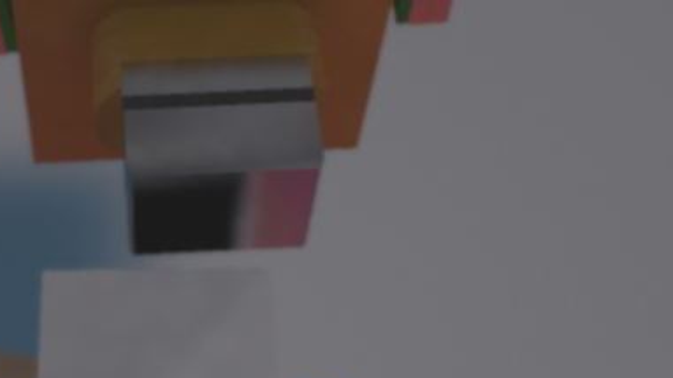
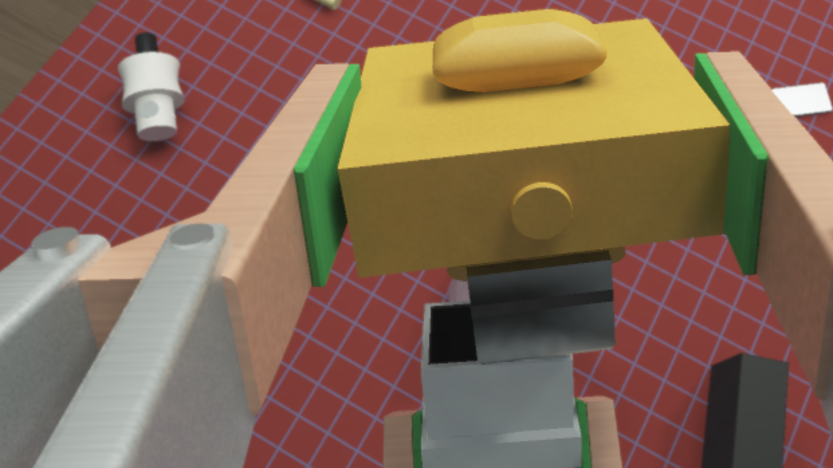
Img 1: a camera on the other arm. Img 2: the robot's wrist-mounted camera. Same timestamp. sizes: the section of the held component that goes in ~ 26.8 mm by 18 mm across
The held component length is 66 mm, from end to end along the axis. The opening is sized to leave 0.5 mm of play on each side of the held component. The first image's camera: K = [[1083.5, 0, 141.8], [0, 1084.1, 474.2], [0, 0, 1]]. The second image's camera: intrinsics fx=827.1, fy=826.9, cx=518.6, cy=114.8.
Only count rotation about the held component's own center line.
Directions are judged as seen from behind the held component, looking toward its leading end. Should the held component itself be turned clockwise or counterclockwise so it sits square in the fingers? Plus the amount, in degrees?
clockwise, 5°
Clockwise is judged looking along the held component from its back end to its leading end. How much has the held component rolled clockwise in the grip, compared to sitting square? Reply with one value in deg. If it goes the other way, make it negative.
-5
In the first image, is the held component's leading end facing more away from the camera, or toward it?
toward
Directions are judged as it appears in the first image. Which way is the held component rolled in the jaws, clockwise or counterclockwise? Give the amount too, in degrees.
clockwise, 5°
